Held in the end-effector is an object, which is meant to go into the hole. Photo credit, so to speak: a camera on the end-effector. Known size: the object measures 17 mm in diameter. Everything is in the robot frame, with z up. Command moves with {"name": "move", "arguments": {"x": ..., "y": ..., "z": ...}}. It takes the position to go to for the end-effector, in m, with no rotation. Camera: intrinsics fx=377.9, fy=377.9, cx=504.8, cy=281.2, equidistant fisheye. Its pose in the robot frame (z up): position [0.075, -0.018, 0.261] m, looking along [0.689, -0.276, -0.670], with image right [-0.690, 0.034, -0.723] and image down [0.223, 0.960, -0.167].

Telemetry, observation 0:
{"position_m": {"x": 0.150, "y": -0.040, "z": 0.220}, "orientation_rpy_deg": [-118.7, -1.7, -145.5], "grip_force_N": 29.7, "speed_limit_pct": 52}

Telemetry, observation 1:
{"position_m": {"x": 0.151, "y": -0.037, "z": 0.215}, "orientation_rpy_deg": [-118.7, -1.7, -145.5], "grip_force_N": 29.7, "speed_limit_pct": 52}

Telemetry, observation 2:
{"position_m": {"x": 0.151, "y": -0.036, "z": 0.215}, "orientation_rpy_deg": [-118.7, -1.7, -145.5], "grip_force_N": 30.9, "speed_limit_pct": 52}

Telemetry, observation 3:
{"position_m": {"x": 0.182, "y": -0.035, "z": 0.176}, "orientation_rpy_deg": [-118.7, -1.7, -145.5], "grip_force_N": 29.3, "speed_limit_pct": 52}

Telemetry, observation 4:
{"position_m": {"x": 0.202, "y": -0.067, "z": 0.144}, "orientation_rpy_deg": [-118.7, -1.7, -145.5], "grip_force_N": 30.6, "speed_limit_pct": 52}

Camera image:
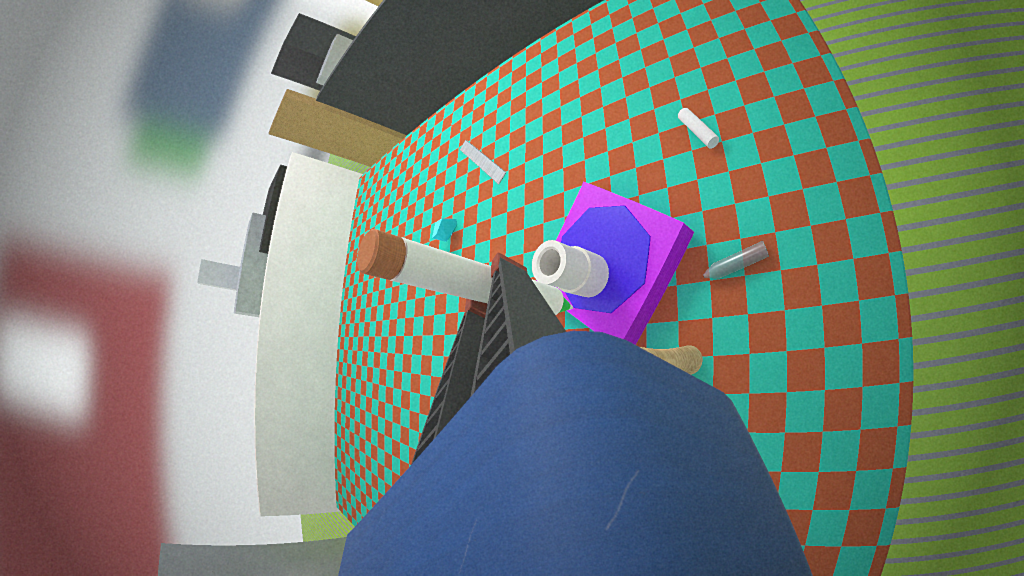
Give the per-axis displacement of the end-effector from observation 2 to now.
{"x": 0.051, "y": -0.031, "z": -0.071}
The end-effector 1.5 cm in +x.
{"name": "move", "arguments": {"x": 0.217, "y": -0.067, "z": 0.144}}
